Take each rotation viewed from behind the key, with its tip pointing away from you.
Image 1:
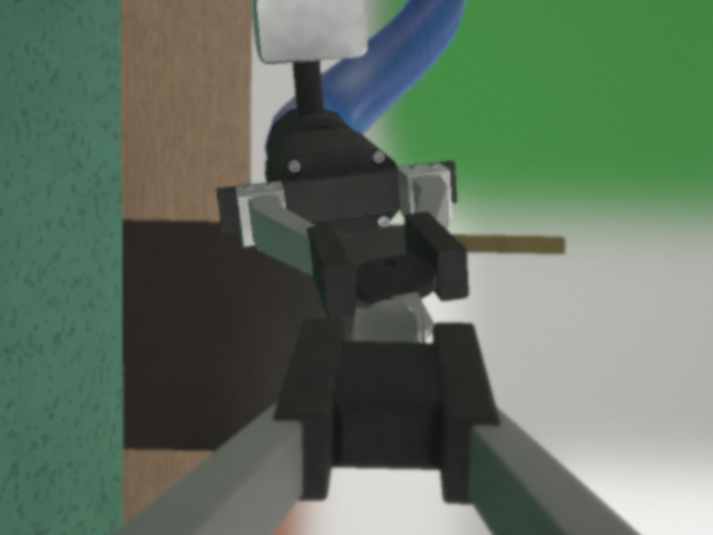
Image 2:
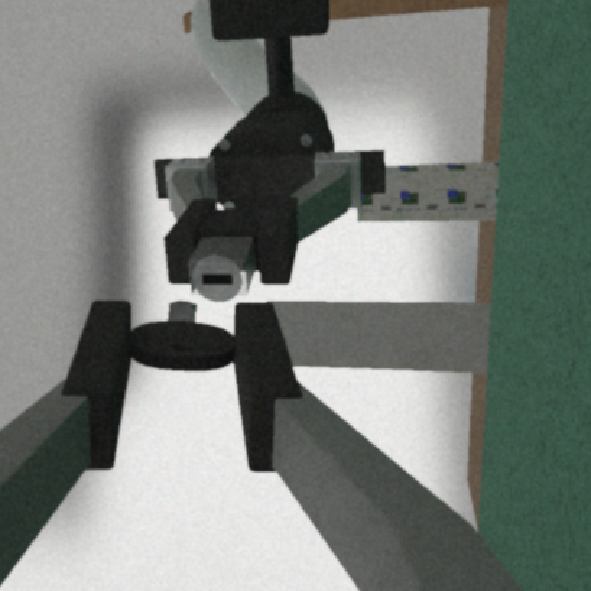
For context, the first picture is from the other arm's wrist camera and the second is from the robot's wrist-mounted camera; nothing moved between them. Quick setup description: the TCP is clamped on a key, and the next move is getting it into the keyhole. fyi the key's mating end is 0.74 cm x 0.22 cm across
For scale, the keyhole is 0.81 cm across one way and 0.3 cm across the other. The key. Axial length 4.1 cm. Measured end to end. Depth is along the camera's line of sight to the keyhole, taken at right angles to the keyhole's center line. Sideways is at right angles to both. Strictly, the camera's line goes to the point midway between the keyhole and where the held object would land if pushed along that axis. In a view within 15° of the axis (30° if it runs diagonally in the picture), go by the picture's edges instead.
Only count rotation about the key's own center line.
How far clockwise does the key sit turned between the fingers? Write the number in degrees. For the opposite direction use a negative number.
2
